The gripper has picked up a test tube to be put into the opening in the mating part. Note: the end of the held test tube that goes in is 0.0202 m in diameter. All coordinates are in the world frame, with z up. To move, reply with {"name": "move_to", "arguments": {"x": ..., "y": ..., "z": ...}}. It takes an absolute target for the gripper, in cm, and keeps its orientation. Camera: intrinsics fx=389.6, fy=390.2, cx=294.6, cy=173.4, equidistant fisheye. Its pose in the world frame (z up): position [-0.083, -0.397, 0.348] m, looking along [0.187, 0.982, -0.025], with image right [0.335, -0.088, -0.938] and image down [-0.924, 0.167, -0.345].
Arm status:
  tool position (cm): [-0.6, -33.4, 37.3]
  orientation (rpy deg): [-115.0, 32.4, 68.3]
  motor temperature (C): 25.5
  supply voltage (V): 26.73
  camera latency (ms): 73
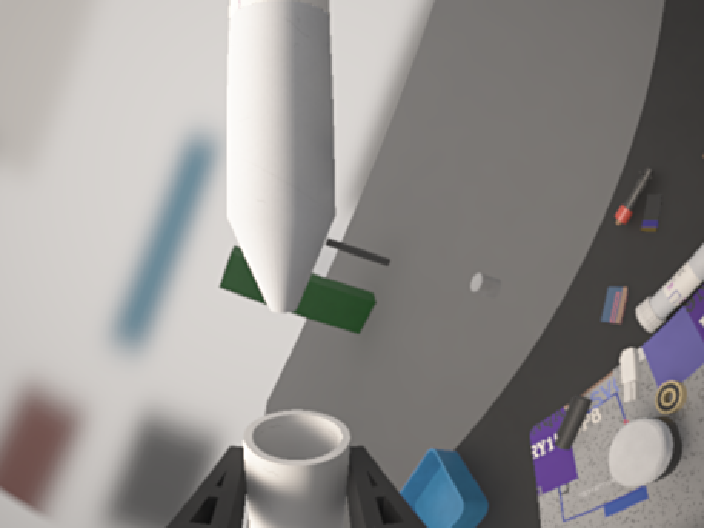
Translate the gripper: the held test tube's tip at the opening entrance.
{"name": "move_to", "arguments": {"x": -3.6, "y": -32.4, "z": 35.9}}

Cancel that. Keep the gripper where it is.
{"name": "move_to", "arguments": {"x": -0.6, "y": -33.4, "z": 37.3}}
